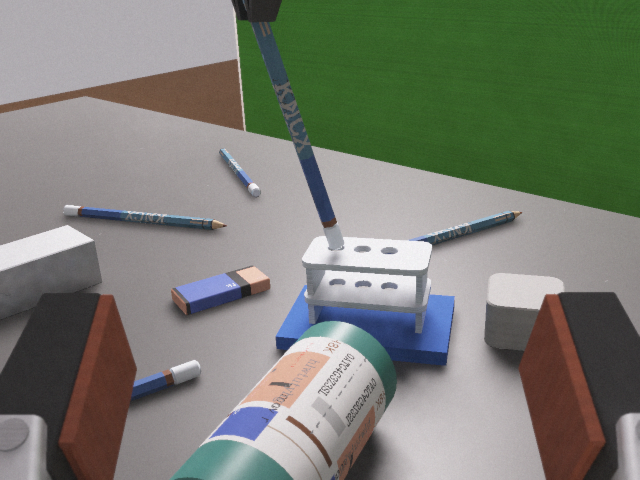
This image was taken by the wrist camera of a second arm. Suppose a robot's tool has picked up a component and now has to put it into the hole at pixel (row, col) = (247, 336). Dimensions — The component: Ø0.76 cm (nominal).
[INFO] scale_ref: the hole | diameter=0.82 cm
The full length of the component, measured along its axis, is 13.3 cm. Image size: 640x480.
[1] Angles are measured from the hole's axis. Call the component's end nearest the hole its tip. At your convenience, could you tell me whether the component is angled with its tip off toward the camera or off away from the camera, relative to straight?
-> Away

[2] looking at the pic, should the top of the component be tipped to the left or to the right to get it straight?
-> right

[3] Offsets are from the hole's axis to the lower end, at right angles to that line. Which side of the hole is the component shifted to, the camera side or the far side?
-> The camera side, 4.8 mm.

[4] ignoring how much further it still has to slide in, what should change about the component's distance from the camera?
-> make it farther

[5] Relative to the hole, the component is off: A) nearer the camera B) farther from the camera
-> A
